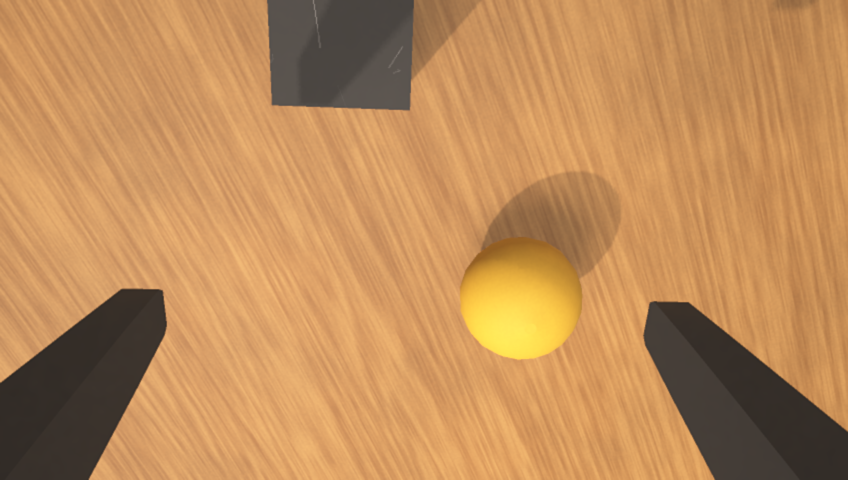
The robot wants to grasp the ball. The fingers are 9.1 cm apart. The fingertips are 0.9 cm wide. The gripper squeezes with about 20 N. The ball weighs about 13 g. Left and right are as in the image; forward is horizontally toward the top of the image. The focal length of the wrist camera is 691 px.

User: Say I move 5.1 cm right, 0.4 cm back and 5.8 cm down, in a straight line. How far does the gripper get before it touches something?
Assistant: All the way
